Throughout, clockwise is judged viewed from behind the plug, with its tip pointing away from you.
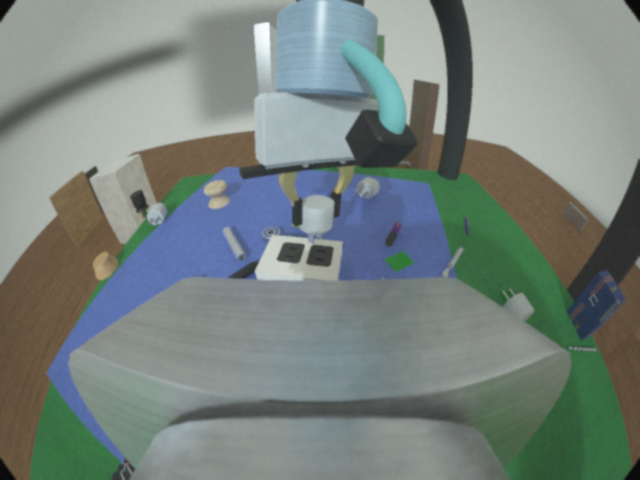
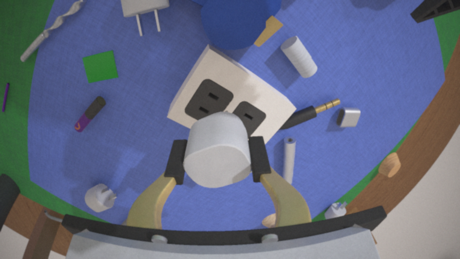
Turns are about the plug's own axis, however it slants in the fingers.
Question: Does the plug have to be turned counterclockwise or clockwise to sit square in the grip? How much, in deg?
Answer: 23° clockwise
